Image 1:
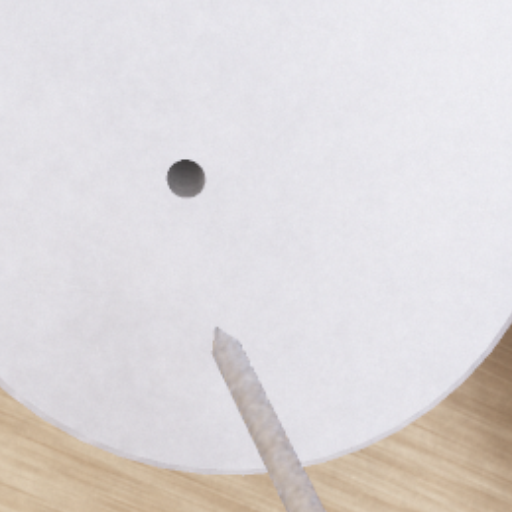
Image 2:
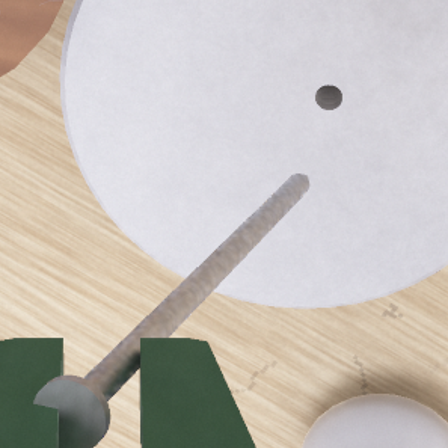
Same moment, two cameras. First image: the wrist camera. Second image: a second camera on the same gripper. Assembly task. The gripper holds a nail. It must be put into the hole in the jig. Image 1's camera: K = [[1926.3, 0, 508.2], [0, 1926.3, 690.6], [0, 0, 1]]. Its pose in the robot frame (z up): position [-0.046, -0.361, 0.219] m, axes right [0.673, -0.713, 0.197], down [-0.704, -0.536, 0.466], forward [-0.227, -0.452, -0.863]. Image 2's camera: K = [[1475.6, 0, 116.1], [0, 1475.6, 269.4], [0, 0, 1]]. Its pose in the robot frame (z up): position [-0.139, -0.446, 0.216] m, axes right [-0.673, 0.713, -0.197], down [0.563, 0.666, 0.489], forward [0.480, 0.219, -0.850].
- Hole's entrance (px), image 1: x=186, y=178
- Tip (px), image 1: x=216, y=328
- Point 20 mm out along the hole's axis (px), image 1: x=197, y=232
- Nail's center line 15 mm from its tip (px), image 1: x=261, y=420
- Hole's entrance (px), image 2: x=328, y=97
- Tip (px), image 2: x=306, y=176
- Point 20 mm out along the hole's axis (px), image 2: x=317, y=159
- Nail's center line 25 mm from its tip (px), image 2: x=250, y=233
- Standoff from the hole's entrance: 34 mm
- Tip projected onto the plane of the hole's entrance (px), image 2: x=328, y=67
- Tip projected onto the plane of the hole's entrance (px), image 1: x=193, y=223

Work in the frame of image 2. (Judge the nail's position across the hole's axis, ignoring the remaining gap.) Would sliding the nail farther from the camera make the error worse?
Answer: No

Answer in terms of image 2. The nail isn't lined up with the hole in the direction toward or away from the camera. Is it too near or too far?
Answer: Too near

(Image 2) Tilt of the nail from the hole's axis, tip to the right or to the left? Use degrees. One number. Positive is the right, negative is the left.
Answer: +10

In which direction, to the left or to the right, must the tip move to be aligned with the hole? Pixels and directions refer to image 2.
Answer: Right

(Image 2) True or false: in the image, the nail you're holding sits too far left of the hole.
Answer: True

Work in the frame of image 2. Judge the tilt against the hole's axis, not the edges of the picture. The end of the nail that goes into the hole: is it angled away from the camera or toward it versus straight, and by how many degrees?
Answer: Away from the camera, 11°

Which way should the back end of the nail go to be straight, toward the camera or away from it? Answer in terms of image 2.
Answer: Away from the camera, by 11°.
